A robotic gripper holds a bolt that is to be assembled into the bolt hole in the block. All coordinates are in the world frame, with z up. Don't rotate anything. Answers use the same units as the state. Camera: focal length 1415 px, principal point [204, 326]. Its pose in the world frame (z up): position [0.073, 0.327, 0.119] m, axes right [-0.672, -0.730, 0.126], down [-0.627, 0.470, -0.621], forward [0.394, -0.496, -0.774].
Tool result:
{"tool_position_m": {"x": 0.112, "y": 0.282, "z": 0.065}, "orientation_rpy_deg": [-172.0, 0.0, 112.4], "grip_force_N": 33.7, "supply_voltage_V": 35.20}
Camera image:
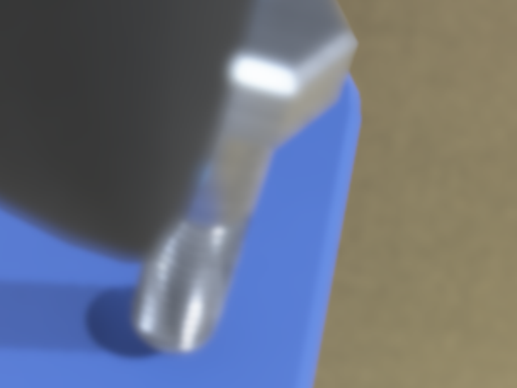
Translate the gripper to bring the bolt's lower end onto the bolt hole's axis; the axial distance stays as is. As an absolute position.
{"x": 0.114, "y": 0.284, "z": 0.065}
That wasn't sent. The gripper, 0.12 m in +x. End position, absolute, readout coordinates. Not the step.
{"x": 0.232, "y": 0.282, "z": 0.065}
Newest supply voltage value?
35.20 V
